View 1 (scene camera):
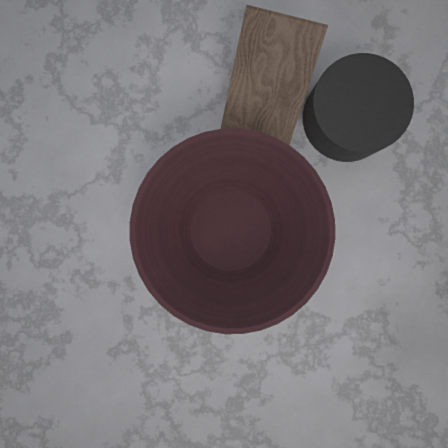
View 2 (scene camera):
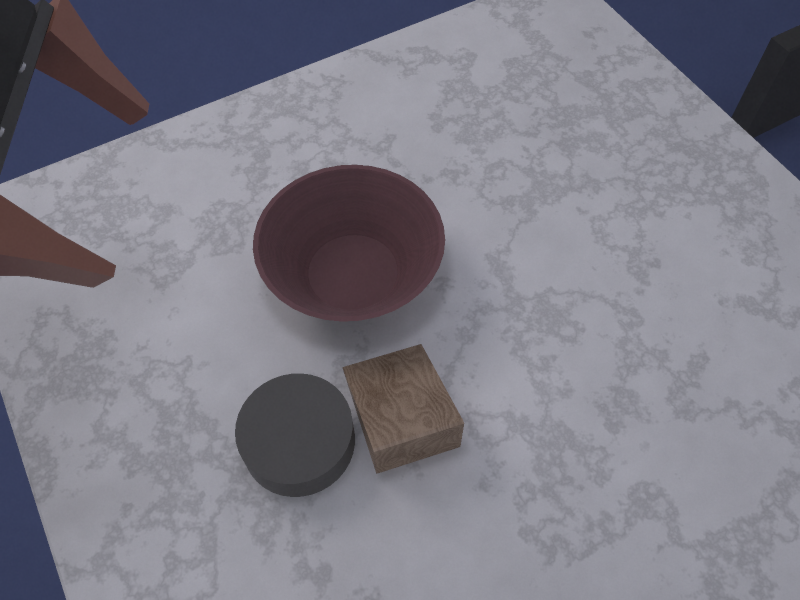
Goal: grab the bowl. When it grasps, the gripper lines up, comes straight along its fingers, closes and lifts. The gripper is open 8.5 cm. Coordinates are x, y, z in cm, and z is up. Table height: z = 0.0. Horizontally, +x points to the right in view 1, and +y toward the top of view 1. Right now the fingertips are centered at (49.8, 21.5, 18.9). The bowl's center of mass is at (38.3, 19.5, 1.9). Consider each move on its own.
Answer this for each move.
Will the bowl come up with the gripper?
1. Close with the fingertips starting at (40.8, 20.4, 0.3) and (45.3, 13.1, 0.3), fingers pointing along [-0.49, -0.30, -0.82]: No.
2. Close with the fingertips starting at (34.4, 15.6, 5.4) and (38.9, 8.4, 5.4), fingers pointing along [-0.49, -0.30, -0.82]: No.
